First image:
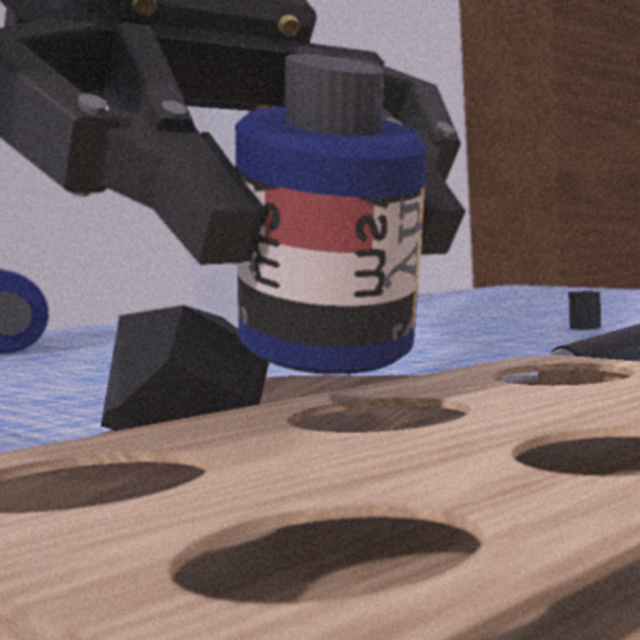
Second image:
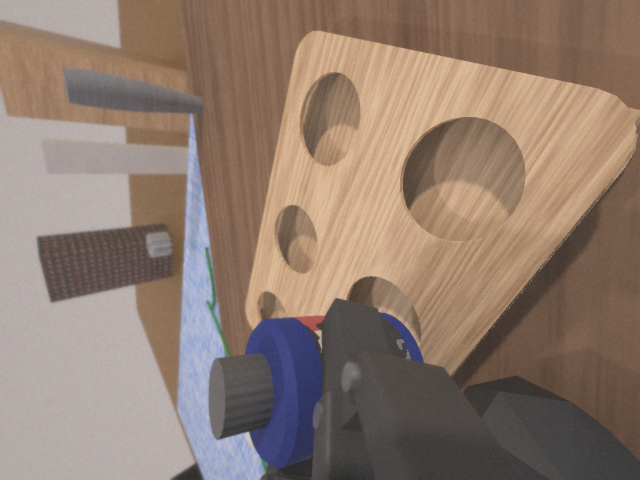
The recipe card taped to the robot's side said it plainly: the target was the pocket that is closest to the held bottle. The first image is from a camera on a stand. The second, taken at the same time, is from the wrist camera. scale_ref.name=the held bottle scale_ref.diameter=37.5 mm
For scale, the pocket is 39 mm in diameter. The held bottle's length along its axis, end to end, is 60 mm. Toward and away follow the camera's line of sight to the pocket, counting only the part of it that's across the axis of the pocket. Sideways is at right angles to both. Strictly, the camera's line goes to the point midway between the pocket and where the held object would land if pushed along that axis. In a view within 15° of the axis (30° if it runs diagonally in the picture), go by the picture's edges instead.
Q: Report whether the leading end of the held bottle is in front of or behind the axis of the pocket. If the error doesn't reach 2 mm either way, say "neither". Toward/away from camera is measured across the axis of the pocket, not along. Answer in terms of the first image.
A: Behind

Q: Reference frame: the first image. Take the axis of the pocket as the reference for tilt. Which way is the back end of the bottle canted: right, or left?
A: It's canted right.

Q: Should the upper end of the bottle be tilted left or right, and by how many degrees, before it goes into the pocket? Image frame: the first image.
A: Left, 6 degrees

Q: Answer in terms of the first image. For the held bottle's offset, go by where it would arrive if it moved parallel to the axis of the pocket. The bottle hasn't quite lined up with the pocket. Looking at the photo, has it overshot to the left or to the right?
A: It has overshot to the left.

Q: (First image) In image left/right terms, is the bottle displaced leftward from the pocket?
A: Yes

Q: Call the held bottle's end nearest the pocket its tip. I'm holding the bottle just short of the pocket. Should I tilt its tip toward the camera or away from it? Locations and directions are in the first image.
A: Toward the camera.

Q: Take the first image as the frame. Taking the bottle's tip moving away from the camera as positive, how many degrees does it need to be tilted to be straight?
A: -16°
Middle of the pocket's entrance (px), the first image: (380, 413)
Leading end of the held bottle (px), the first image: (328, 343)
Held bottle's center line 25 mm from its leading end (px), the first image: (331, 236)
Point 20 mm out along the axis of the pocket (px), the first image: (374, 322)
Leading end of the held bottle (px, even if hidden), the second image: (387, 364)
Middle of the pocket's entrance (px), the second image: (379, 320)
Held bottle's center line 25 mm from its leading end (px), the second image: (330, 375)
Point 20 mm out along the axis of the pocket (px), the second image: (347, 338)
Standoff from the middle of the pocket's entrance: 14 mm
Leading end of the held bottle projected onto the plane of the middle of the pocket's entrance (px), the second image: (408, 349)
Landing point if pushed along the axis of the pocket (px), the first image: (333, 406)
